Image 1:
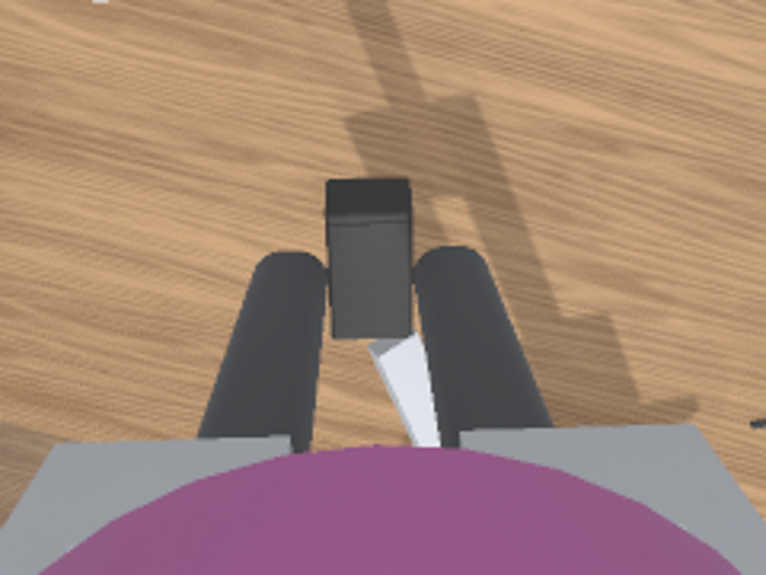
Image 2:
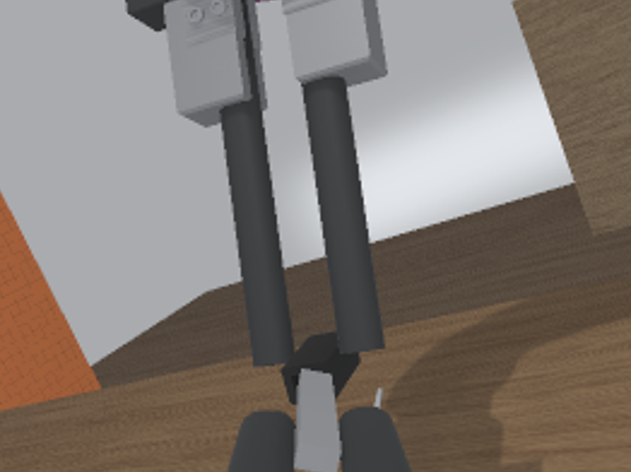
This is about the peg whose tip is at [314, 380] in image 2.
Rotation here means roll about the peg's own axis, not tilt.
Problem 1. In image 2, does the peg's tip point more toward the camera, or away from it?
away

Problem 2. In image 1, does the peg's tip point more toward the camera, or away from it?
toward
